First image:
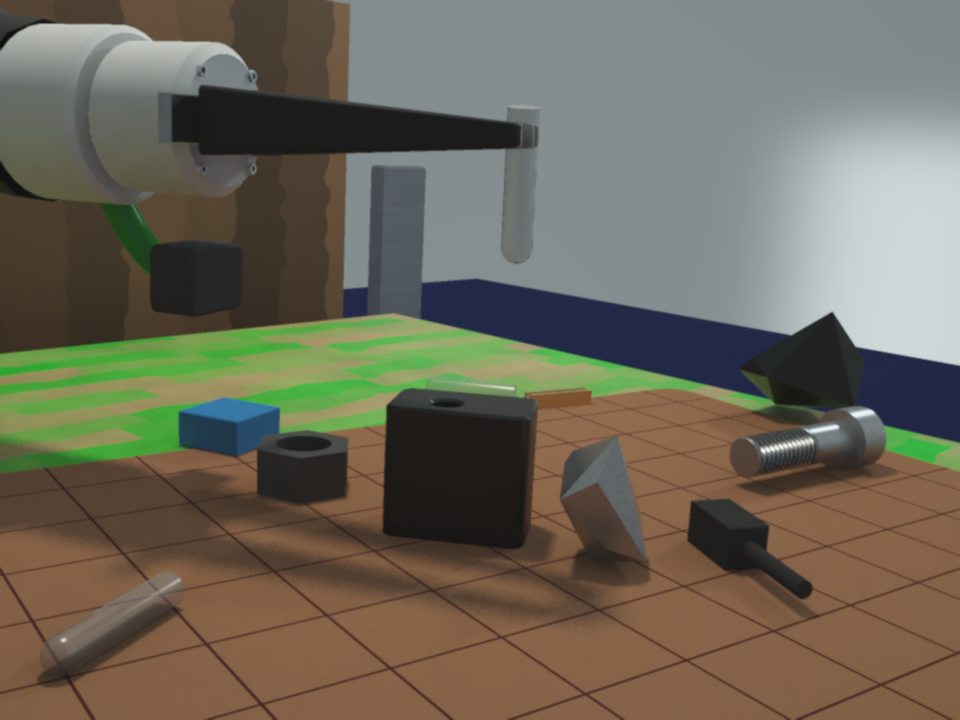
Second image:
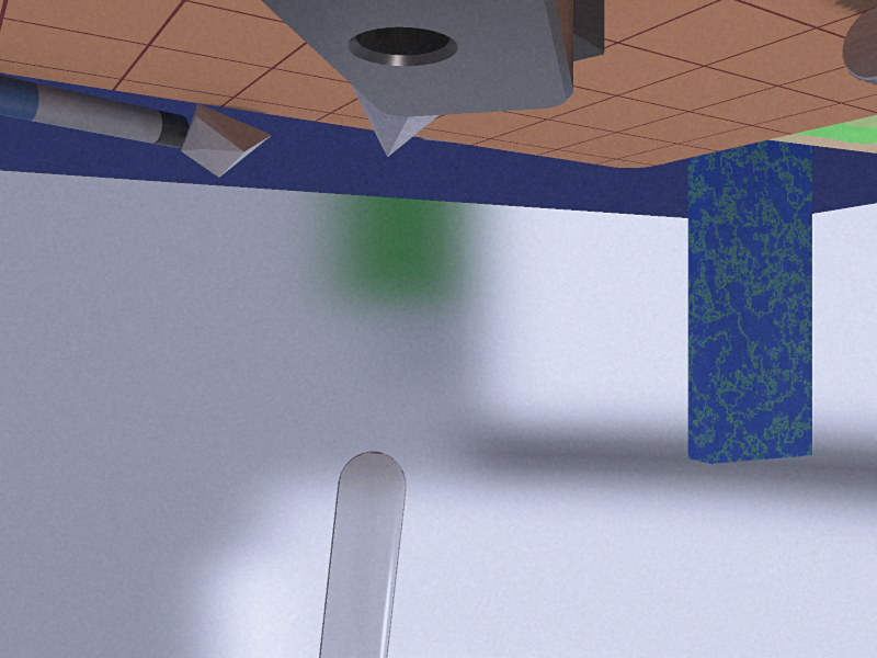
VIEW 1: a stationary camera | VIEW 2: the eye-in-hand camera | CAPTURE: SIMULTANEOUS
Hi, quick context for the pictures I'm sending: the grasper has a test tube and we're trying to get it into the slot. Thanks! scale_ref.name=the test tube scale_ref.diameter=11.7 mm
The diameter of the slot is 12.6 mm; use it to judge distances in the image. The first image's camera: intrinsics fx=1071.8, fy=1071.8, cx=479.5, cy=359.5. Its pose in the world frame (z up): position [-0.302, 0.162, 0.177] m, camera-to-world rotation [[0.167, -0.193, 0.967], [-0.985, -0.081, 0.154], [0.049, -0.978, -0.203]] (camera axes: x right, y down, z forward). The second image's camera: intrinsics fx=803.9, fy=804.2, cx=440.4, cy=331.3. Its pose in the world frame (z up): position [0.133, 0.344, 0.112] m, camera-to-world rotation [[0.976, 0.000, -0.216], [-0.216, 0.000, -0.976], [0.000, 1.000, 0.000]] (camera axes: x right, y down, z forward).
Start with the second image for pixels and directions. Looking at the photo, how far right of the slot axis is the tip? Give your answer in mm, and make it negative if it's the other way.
-4.0

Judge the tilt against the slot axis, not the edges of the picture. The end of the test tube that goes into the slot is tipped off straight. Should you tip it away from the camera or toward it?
away

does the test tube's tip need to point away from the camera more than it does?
yes

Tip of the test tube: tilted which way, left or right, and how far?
6° to the right

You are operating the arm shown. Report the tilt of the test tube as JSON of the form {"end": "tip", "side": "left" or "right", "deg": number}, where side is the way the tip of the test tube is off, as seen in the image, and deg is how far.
{"end": "tip", "side": "right", "deg": 6}

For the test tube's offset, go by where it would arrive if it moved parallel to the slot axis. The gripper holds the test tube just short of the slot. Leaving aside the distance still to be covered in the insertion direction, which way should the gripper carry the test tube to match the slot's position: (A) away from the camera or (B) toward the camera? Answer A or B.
B
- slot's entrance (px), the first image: [446, 402]
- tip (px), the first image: [516, 263]
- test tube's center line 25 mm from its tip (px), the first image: [519, 196]
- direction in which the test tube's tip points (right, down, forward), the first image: [-0.04, 0.95, 0.32]
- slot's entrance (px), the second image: [402, 47]
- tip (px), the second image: [376, 452]
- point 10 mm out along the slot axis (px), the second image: [402, 122]
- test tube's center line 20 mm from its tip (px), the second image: [363, 568]
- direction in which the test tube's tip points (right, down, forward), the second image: [0.11, -0.99, -0.04]
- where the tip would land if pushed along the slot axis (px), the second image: [376, 106]
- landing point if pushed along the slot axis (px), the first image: [507, 415]

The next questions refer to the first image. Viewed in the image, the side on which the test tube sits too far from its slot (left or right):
Right

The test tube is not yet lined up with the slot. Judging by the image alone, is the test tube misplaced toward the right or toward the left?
Toward the right

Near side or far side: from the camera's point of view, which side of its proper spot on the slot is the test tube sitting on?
Near side

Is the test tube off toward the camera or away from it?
toward
